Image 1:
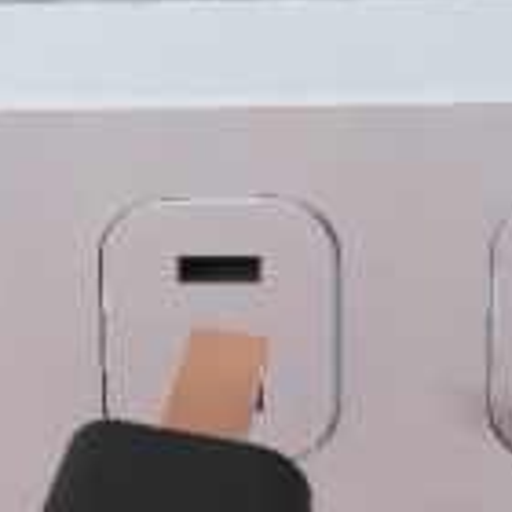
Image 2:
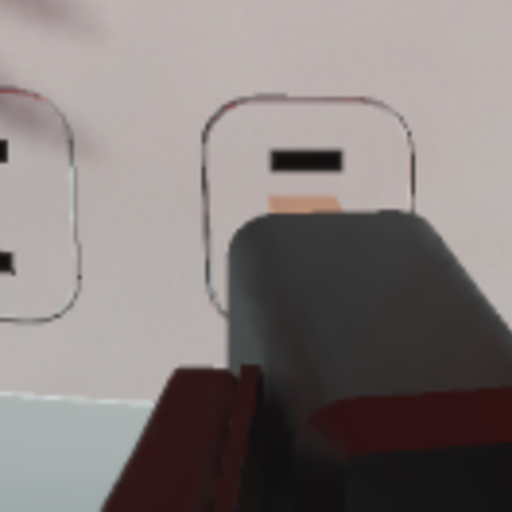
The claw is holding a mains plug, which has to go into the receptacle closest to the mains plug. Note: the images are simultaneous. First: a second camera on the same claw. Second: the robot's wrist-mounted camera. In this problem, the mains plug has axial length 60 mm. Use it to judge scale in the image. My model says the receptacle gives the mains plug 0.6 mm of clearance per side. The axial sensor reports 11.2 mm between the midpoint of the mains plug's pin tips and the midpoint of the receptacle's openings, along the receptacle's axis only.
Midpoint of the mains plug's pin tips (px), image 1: (228, 406)
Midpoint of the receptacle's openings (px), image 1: (220, 334)
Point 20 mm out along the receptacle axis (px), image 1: (236, 488)
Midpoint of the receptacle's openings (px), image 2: (308, 219)
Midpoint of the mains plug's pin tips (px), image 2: (299, 262)
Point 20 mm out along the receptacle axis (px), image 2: (291, 285)
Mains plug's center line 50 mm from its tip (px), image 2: (409, 496)
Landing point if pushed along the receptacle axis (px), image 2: (308, 226)
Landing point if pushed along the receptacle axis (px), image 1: (220, 325)
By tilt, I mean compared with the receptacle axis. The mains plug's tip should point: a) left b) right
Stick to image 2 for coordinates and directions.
b
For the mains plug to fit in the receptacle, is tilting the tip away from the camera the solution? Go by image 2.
No
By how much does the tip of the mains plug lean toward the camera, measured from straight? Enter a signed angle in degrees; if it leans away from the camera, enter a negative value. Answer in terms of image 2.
-3°
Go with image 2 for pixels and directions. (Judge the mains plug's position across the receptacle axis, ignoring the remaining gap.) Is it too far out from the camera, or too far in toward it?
Too far out from the camera, 1 mm.
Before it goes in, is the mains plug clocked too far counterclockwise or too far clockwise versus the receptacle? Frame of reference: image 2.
clockwise
